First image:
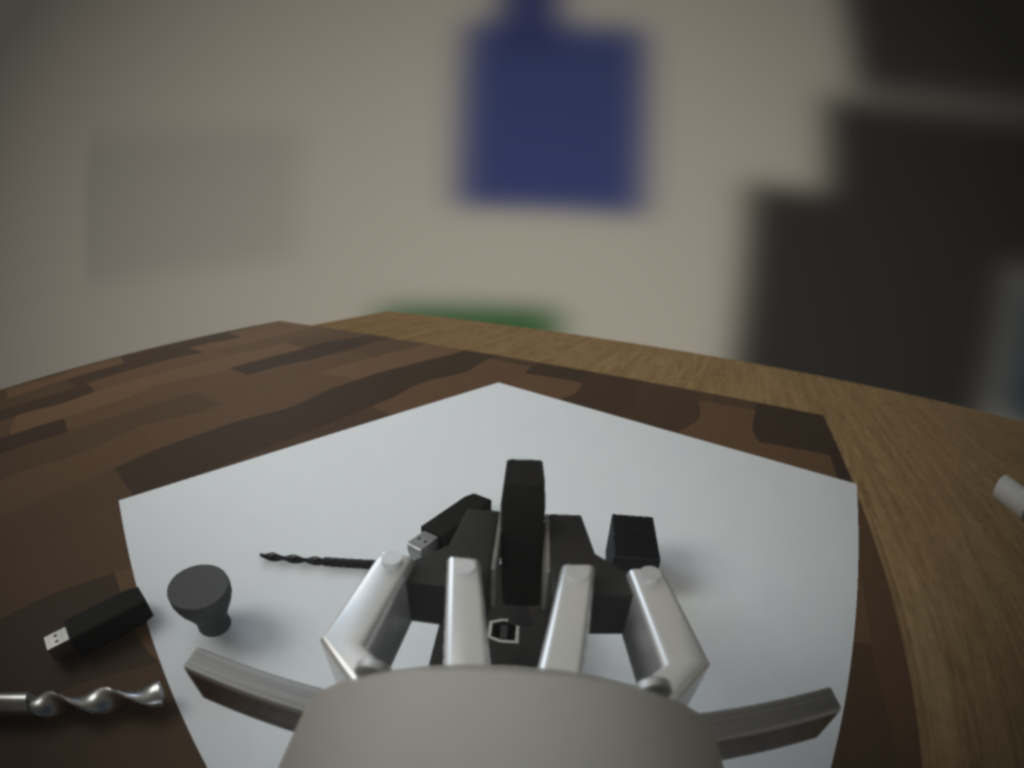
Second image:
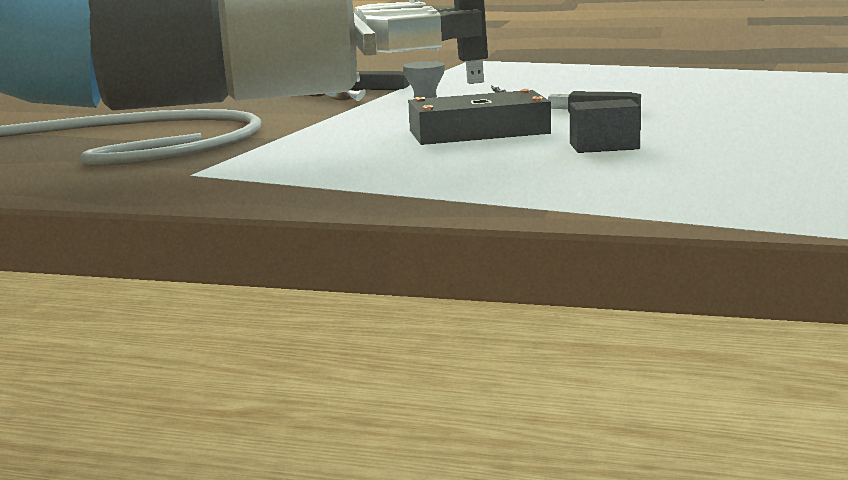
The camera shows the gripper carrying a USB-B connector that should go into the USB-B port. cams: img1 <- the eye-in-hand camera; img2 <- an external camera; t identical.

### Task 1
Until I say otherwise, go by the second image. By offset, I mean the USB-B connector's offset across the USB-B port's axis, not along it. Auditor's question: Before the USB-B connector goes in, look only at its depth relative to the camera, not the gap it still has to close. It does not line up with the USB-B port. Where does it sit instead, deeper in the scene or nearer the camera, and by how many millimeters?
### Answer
Nearer the camera, 5.8 mm
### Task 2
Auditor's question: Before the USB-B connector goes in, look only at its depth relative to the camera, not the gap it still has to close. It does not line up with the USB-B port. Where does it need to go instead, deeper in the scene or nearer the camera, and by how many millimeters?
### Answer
Deeper in the scene, 5.8 mm
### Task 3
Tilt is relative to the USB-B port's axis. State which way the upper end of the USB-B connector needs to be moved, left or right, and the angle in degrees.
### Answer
Right, 2.6 degrees
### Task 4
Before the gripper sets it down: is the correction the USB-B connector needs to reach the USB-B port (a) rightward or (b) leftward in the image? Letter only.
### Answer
a
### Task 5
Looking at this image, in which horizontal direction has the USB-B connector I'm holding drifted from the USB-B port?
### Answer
To the left.
